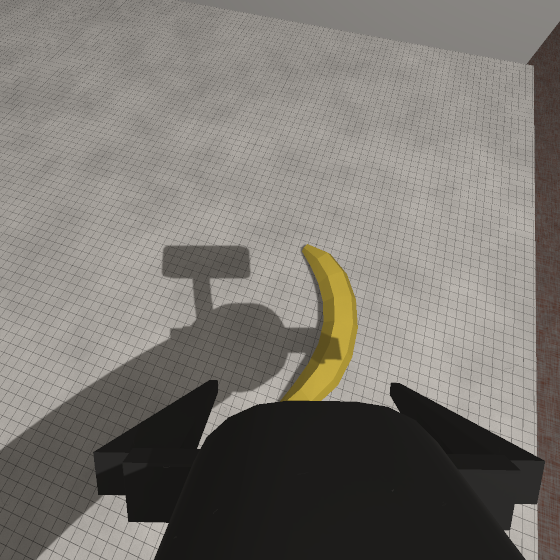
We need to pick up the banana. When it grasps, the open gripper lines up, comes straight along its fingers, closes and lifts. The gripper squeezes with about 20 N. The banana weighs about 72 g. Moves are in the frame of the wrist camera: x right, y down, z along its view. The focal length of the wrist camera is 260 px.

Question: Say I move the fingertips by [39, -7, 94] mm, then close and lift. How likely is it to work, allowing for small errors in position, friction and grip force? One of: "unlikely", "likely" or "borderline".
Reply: borderline

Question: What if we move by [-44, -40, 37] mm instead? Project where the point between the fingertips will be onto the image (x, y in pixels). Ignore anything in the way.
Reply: [226, 296]

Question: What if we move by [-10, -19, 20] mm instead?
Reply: [281, 338]
